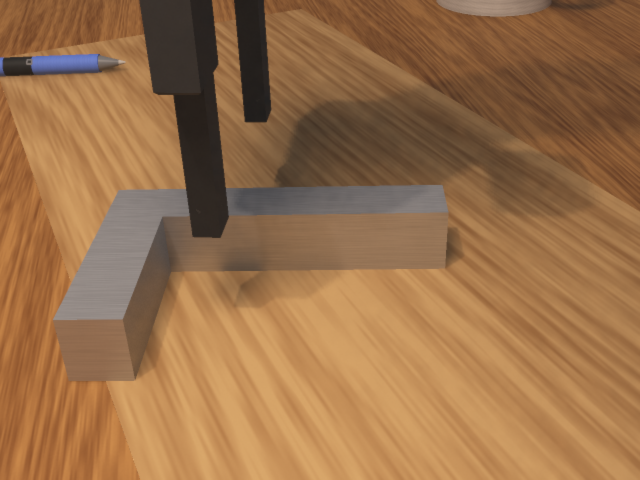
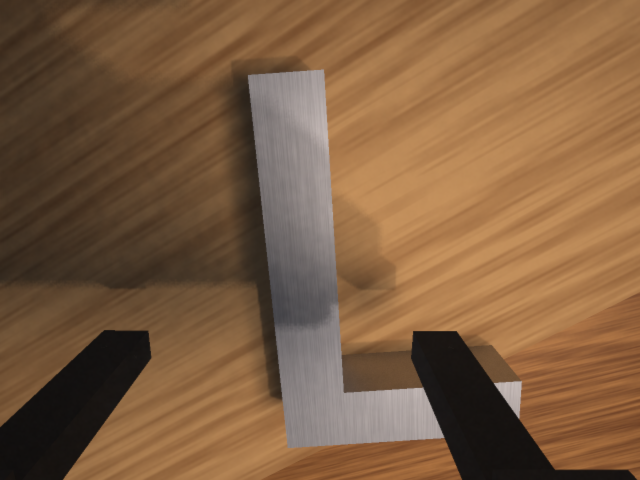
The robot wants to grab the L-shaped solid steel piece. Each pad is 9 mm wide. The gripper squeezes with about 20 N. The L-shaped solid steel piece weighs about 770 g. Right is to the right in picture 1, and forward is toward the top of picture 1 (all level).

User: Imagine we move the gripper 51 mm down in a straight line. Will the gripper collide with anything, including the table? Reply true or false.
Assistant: true
